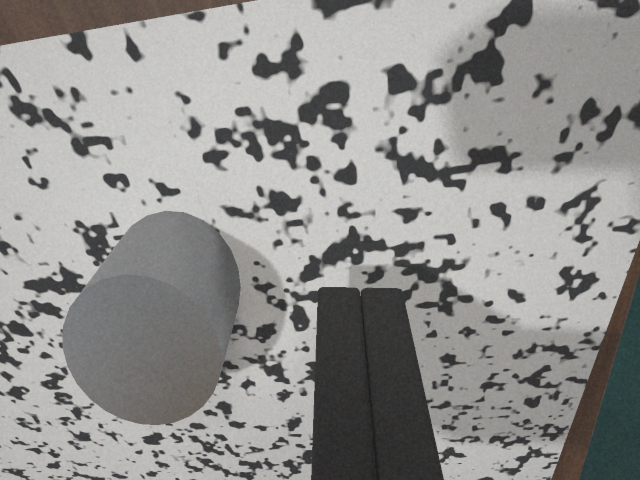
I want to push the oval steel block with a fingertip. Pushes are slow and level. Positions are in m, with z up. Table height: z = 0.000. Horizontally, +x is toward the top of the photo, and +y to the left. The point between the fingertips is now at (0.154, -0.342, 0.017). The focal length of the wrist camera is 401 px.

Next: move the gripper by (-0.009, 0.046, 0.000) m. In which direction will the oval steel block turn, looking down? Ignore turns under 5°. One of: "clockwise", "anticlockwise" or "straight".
straight
